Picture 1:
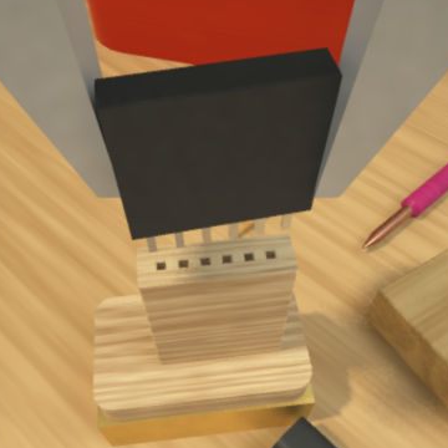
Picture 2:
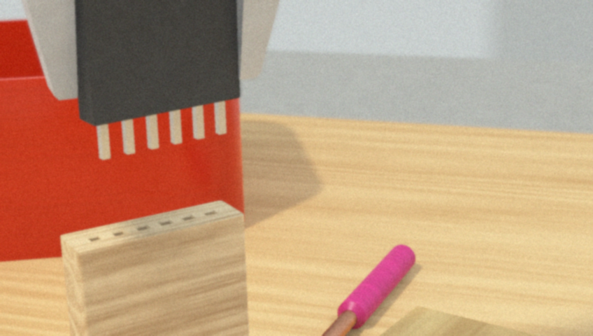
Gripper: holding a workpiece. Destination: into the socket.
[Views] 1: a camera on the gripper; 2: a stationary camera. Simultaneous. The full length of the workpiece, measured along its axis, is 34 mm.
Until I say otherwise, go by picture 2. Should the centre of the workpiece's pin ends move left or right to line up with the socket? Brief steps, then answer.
Bottom at [165, 145], socket at [154, 225]
Gap along the axis ≈ 19.1 mm
Pushed straight in, it lands at [171, 237]
Its miss has a component of 16.4 px right
Scale that way ≈ 5.0 px/mm
Offset = 16.4 / 5.0 = 3.3 mm
=> Left

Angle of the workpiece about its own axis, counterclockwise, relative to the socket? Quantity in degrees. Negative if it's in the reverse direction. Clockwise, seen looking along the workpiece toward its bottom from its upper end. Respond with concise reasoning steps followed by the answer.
Across its bottom, its midline runs from [101, 158] to [224, 132]
Matched to the socket, that would run from [98, 157] to [227, 133]
So it's rolled about 5° counterclockwise
=> +5

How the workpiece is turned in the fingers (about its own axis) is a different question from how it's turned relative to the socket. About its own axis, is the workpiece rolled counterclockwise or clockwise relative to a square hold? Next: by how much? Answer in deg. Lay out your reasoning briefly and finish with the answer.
Across its bottom, its midline runs from [101, 158] to [224, 132]
Square in the fingers, that would run from [96, 155] to [230, 135]
So it's rolled about 11° counterclockwise
=> 11° counterclockwise

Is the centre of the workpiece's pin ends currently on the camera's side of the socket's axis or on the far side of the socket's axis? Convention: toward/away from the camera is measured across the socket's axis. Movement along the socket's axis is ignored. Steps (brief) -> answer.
Picture 2: bottom at [165, 145], socket at [154, 225]
Picture 1: bottom at [219, 237], socket at [216, 259]
Let g be the gap along the axis, d the offset away from picture 2's camera, and s the offset to the right in picture 2
s ≈ 3.3 mm
In picture 2 it looks 15.2 mm out along the axis: 0.94 g + 0.35 d = 15.2
In picture 1 it looks 4.1 mm out along the axis: 0.58 g + 0.78 d - 0.24 s = 4.1
Solving: g = 19.1 mm, d = -8.0 mm
=> Camera's side

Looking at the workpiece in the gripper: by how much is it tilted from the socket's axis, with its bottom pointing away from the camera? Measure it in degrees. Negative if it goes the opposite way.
+1

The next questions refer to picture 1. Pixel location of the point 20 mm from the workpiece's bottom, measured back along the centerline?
[218, 158]

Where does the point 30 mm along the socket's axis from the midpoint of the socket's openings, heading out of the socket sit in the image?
[213, 163]

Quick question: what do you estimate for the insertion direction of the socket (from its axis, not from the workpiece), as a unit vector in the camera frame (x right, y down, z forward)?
[0.01, 0.53, 0.85]

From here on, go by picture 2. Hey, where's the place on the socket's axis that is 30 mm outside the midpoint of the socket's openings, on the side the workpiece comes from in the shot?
[143, 81]

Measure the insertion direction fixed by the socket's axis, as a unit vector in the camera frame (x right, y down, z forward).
[0.03, 0.95, 0.30]

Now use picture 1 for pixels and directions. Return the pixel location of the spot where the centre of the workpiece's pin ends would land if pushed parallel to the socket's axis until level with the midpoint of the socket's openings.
[220, 290]
